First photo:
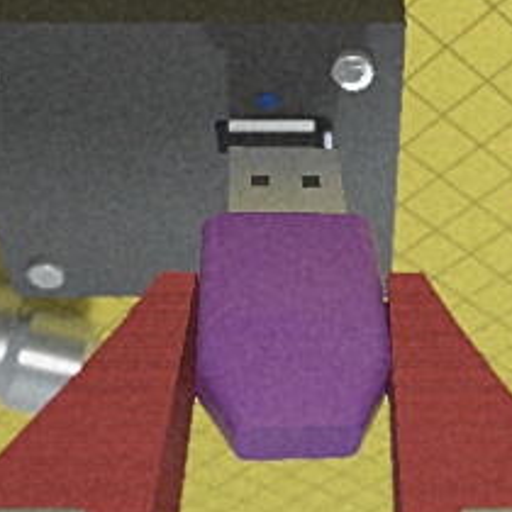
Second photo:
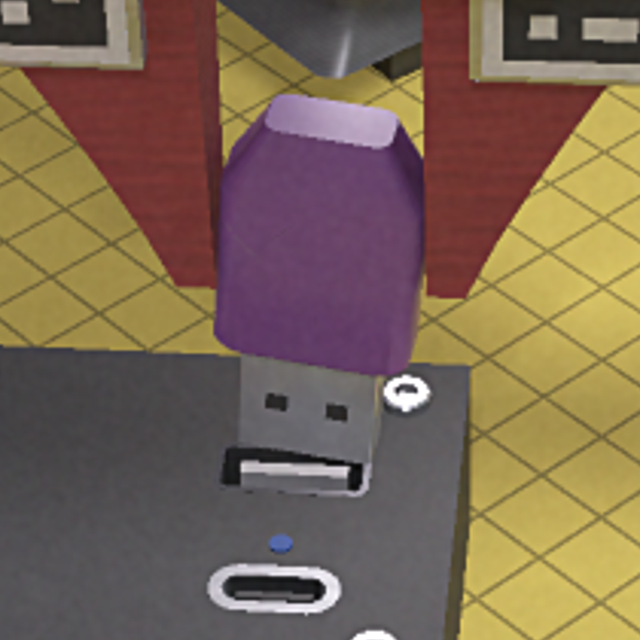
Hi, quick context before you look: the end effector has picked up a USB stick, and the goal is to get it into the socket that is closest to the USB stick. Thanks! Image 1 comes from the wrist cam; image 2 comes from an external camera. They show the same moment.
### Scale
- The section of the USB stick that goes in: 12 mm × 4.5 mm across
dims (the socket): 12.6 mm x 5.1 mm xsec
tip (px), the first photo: [282, 161]
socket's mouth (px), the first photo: [271, 136]
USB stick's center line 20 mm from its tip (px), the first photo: [290, 301]
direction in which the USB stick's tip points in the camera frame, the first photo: [-0.09, -0.67, 0.74]
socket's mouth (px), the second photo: [293, 469]
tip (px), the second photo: [308, 438]
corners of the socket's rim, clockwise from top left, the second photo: [226, 447], [366, 453], [360, 492], [219, 485]
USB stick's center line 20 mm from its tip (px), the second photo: [321, 262]
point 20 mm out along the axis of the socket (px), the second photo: [284, 294]
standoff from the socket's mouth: 4.0 mm
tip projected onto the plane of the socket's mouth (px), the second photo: [309, 472]
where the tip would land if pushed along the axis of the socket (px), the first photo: [284, 138]

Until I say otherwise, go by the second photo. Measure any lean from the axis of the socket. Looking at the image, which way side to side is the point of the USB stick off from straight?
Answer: Left

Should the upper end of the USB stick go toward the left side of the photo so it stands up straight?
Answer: Yes

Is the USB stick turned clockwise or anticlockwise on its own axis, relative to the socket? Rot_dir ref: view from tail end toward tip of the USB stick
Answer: clockwise

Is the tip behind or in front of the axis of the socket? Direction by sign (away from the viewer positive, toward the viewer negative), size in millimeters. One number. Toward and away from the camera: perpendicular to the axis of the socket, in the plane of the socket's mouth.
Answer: -0.5

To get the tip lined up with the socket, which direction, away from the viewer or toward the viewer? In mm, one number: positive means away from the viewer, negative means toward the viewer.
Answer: 0.5

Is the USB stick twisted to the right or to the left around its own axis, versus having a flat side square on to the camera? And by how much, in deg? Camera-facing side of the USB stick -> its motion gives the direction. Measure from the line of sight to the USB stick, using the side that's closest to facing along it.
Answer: 9° left

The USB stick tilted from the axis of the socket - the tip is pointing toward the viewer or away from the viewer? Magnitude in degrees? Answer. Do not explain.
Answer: 1° away

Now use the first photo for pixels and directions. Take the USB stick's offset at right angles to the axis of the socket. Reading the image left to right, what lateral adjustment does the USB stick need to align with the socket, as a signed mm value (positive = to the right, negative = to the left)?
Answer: -1.5 mm

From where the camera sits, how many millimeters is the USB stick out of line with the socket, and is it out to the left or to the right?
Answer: 1.5 mm, to the right

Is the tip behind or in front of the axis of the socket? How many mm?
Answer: 0.1 mm behind
